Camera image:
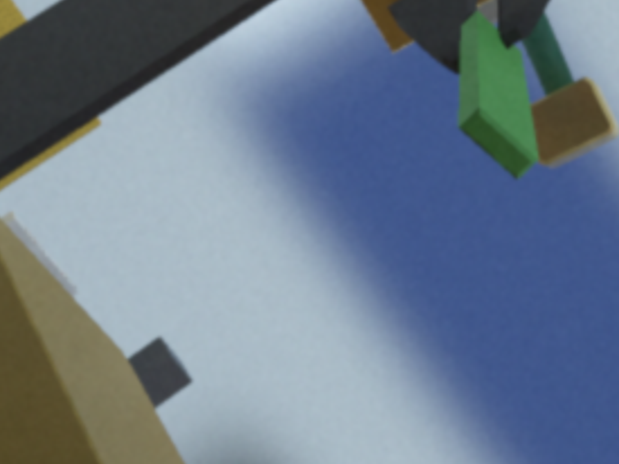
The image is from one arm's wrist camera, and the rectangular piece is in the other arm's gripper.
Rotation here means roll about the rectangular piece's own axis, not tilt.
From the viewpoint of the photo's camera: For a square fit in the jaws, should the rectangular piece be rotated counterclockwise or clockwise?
Clockwise
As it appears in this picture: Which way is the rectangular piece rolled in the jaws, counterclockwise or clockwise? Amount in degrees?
Counterclockwise, 18°
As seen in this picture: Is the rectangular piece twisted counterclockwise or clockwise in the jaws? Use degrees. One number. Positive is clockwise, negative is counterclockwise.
-18
